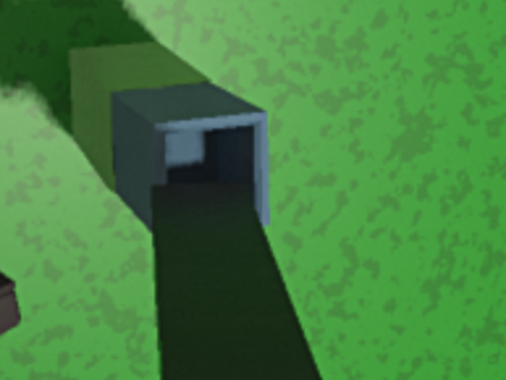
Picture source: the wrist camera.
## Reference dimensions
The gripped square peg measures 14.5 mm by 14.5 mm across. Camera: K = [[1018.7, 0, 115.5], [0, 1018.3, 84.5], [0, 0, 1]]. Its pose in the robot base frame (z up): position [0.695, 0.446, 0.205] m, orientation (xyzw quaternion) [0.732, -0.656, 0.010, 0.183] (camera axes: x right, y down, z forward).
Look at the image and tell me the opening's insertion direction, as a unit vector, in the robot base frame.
[-0.08, -0.01, -1.00]
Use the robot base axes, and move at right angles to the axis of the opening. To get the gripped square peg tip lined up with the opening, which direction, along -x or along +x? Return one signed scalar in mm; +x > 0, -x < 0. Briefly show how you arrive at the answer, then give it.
Move right ≈ 4.3 mm, along [0.12, -0.99, 0.00]
Move toward the bottom of the picture ≈ -6.4 mm, along [-0.99, -0.12, 0.08]
x: 4.3 × 0.12 + -6.4 × -0.99 = 6.9 mm
Answer: 6.9
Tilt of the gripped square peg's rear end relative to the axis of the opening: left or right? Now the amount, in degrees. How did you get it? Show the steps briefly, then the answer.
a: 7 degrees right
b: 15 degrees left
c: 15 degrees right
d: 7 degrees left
Tip at [199, 228]
30 mm back along its center line: [214, 306]
If it were straight, that would be at [277, 302]
The difference has a component of 60.0 px left
At about 7.51 px/mm, that's 60.0 / 7.51 = 8.0 mm
Its rear end leans asin(8.0 / 30) = 15° that way, so its tip points right
Answer: b
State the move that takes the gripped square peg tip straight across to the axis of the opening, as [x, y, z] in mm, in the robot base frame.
[6.9, -3.5, -0.5]
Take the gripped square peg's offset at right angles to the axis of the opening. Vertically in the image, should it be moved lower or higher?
Higher
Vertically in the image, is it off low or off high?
Low
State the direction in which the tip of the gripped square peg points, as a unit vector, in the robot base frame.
[-0.04, -0.28, -0.96]
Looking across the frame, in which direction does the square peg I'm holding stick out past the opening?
To the left.
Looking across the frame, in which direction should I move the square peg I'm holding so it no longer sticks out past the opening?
To the right.
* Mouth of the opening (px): [212, 175]
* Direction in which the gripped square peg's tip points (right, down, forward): [0.02, -0.19, 0.98]
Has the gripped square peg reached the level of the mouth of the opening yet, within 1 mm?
No
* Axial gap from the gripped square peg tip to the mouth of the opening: 6.0 mm
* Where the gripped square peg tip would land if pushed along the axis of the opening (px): [186, 216]
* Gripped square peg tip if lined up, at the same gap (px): [226, 186]
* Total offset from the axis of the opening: 7.7 mm
